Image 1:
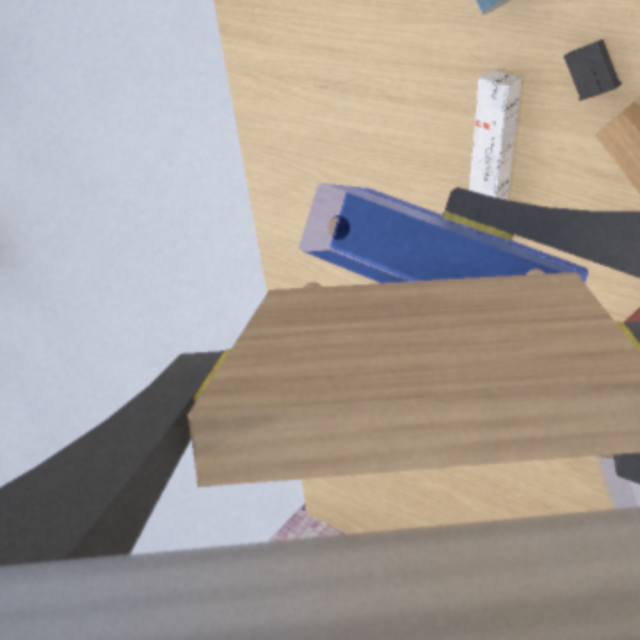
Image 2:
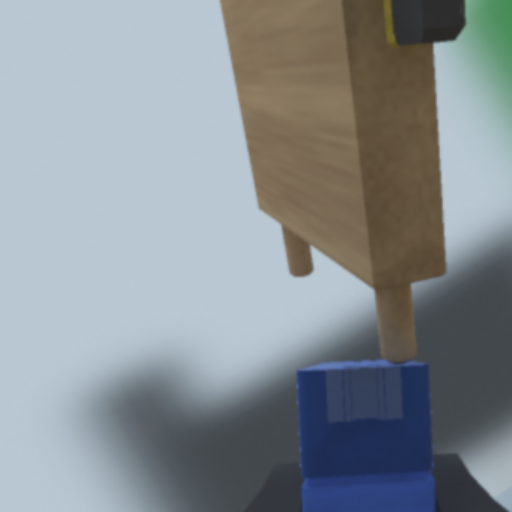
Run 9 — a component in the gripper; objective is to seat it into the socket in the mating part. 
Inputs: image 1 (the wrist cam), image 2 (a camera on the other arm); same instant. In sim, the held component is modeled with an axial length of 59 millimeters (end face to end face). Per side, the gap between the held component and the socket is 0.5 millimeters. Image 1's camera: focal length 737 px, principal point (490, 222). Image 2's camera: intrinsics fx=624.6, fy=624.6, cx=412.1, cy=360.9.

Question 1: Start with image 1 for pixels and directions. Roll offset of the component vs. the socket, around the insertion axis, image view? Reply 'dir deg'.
ccw 20

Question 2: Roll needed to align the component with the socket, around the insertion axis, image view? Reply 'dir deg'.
cw 20

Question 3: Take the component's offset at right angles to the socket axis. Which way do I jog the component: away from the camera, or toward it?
away

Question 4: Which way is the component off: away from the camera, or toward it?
toward

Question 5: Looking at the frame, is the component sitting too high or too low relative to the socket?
Too low

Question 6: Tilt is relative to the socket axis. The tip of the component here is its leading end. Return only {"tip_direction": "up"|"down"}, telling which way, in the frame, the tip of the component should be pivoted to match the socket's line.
{"tip_direction": "down"}

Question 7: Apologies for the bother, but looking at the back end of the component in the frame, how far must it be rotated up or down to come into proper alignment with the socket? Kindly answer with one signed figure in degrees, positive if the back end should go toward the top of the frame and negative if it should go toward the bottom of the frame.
+16°

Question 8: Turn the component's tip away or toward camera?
toward

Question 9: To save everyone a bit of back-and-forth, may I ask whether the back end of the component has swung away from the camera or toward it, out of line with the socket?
Toward
